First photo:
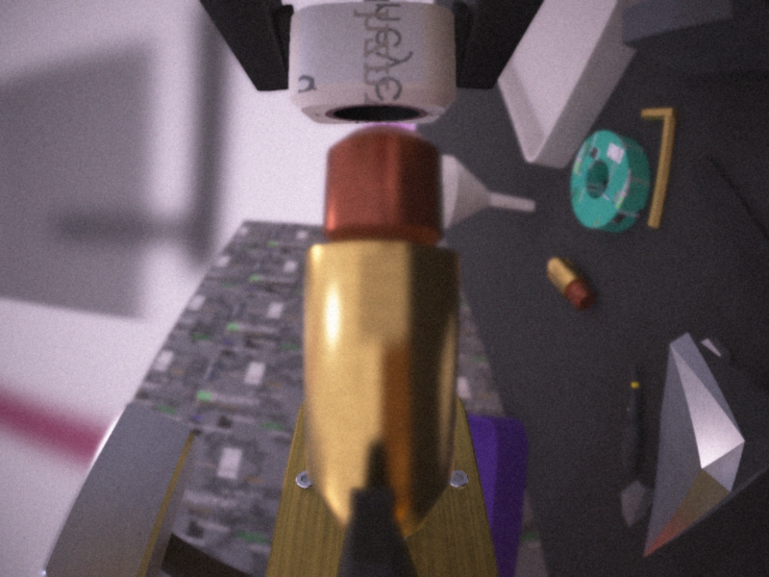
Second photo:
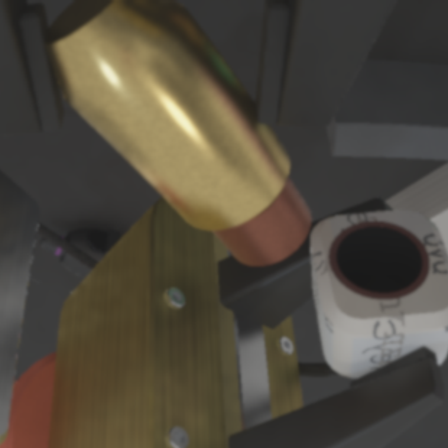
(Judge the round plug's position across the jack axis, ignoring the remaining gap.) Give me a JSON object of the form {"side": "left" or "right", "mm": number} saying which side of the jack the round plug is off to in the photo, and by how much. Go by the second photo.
{"side": "left", "mm": 17.0}
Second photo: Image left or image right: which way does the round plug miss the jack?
Image left
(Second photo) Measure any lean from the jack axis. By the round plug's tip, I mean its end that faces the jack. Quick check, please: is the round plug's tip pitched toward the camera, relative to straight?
No
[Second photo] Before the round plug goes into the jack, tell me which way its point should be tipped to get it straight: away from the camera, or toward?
Toward
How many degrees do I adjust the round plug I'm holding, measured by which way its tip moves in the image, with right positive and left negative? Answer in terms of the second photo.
-19°
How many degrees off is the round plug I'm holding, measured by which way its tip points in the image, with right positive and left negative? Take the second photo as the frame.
19°
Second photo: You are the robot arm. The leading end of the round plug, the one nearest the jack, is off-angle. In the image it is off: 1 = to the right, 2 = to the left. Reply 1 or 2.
1
